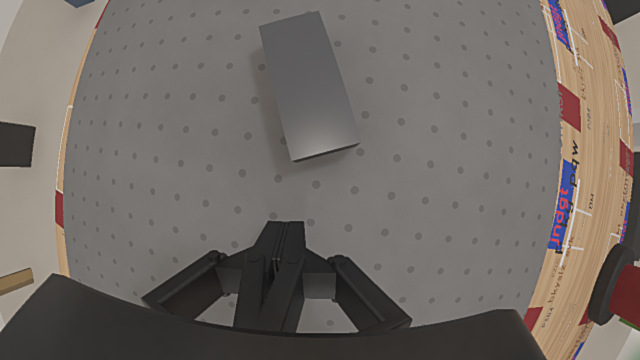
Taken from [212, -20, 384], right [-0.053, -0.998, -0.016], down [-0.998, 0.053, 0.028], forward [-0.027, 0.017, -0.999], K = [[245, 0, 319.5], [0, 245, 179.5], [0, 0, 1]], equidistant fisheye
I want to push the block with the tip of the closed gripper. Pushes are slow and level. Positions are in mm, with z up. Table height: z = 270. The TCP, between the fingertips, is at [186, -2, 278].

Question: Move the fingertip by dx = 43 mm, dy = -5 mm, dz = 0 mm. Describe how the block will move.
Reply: It slides along with almost no turn.
